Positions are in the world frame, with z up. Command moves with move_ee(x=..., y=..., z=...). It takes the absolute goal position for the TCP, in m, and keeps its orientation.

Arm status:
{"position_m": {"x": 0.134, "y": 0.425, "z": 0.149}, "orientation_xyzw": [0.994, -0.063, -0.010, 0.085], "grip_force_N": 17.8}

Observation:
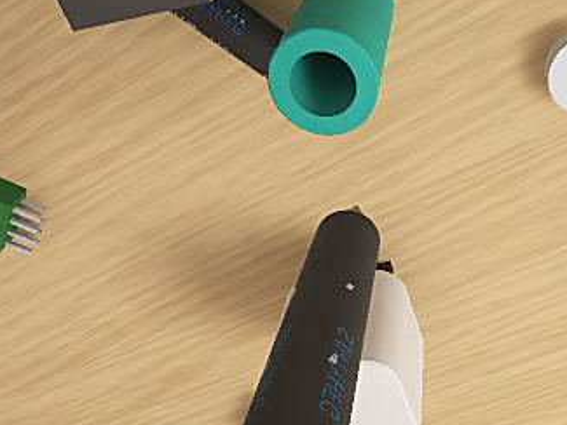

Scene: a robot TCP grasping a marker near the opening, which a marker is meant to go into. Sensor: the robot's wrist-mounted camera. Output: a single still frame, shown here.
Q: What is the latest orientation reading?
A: [0.994, -0.063, -0.010, 0.085]
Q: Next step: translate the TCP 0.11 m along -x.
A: move_ee(x=0.024, y=0.425, z=0.149)
